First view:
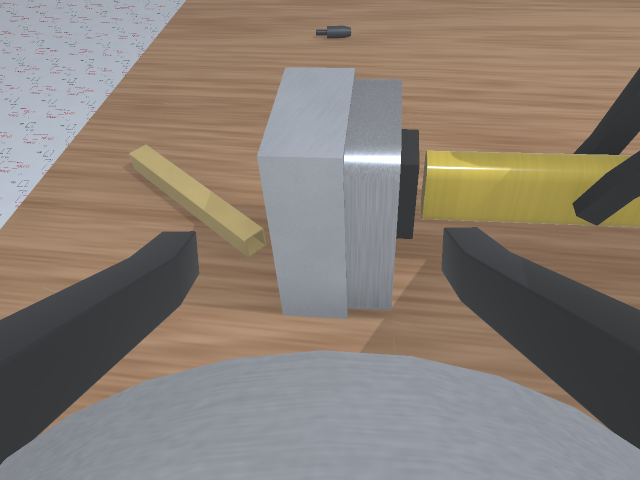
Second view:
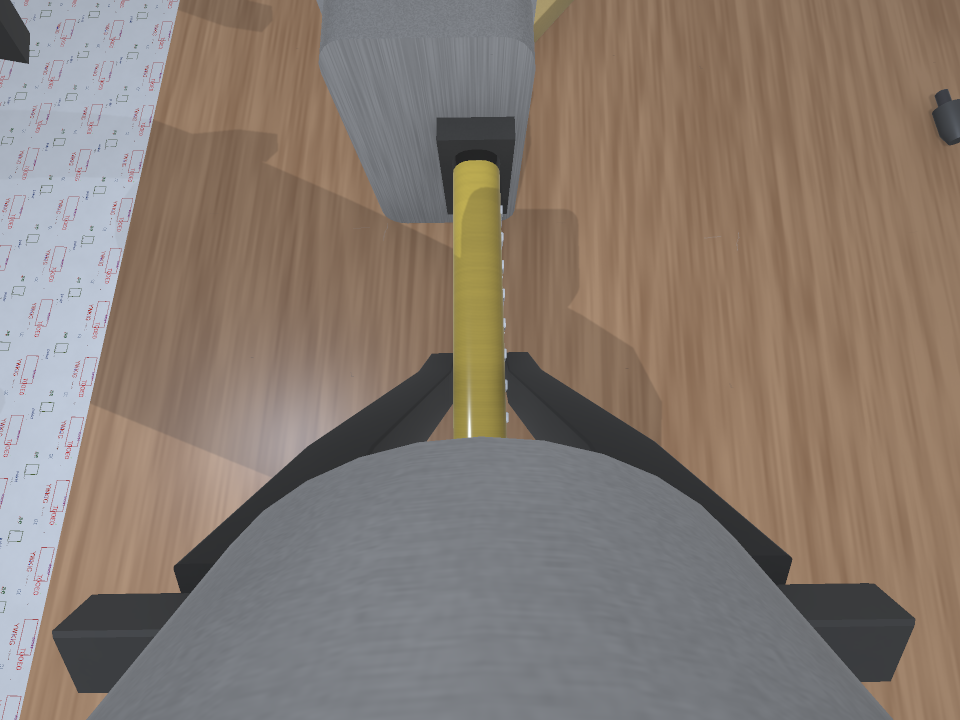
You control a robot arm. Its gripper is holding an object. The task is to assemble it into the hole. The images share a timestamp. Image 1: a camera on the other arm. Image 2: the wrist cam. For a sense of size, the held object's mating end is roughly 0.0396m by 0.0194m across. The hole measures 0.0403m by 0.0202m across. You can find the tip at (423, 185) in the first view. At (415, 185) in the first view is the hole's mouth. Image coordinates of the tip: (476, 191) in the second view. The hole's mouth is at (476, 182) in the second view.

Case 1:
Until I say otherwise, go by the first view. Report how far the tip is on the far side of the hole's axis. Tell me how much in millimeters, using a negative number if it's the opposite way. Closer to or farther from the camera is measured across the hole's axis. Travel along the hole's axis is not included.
0.0

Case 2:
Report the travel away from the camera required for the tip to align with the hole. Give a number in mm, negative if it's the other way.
0.0
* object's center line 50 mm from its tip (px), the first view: (520, 188)
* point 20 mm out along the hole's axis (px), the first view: (453, 186)
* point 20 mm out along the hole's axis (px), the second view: (477, 223)
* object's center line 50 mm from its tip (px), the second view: (478, 297)
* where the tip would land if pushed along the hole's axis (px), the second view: (476, 182)
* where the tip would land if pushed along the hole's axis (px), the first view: (415, 185)

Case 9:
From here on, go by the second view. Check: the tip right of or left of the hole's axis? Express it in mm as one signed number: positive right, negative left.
0.0
